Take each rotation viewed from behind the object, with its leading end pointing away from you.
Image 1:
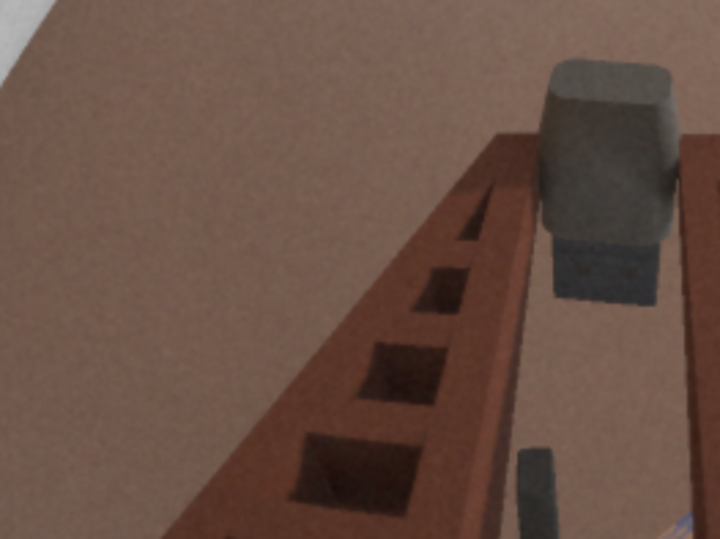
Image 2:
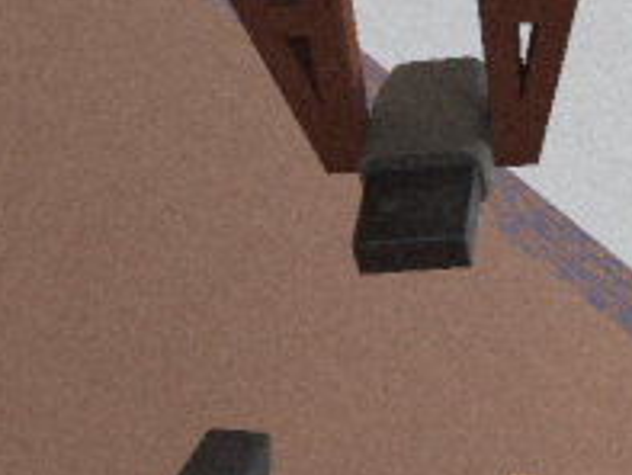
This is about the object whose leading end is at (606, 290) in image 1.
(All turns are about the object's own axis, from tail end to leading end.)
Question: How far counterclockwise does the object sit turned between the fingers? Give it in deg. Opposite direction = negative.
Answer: -4.4
